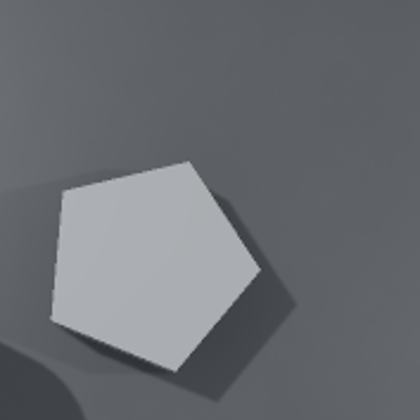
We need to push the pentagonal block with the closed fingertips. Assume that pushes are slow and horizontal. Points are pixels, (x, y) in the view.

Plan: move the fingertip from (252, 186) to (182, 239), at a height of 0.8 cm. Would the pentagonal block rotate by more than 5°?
No.
